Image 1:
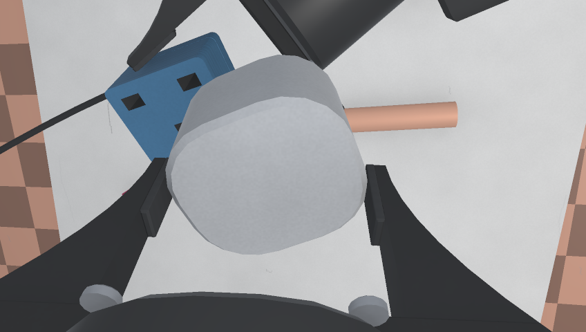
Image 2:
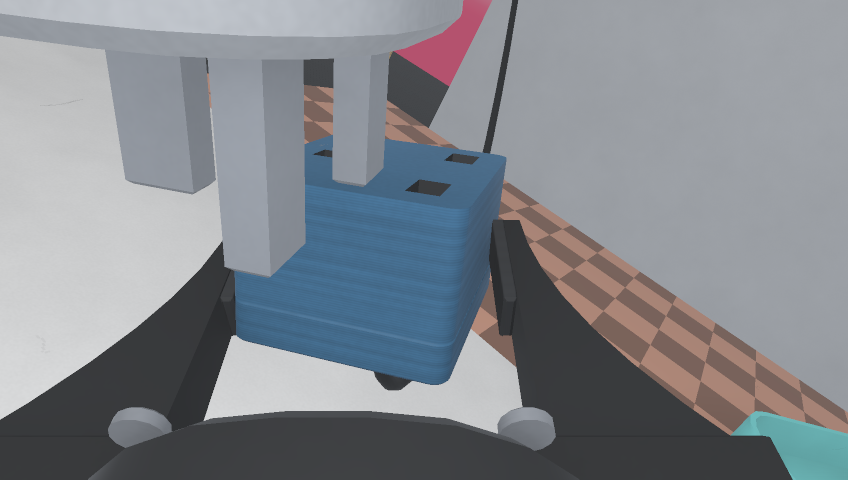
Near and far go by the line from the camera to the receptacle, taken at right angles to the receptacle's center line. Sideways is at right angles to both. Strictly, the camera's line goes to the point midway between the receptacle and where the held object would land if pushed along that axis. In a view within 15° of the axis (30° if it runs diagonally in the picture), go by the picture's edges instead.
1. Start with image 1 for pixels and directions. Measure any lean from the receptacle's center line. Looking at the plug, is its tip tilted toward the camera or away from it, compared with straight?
away
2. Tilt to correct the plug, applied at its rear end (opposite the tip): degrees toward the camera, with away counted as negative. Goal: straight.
-5°
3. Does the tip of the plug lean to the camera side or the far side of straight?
It leans to the far side, by 5°.
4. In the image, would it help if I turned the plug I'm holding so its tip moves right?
Yes
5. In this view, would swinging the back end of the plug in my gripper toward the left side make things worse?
No
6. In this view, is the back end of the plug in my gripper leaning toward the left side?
No
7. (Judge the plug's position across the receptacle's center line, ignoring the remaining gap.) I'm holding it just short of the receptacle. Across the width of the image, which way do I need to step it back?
To the left.
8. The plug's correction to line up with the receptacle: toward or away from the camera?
Away
